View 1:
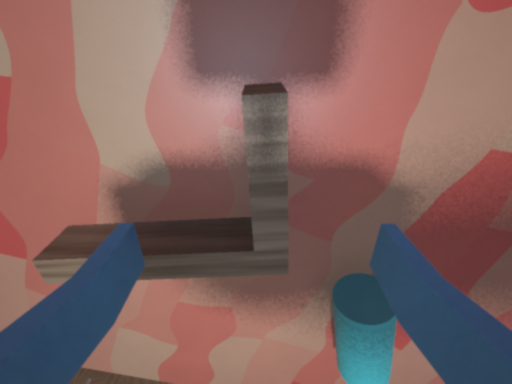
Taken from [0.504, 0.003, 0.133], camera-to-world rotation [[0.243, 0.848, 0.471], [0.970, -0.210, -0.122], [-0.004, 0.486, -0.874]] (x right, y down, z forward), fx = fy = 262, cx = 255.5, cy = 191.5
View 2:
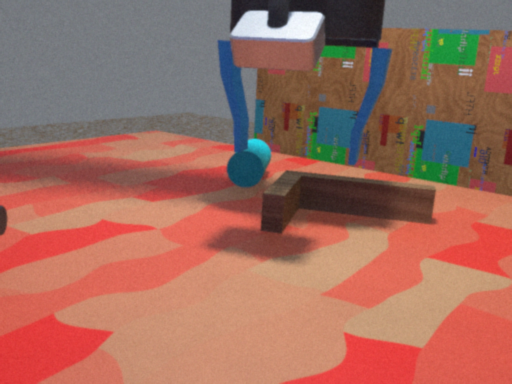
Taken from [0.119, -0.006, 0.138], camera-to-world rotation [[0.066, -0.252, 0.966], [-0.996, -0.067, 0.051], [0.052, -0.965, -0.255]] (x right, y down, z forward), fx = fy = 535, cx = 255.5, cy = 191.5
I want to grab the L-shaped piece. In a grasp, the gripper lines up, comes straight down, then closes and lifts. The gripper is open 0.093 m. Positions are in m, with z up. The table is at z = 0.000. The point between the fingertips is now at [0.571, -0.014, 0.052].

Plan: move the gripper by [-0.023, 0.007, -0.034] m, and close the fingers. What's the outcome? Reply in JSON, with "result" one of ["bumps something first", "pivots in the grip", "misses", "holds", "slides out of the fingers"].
{"result": "holds"}

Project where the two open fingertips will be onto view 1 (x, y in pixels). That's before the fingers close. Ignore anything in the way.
[160, 155] and [360, 155]

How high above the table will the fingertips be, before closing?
0.018 m
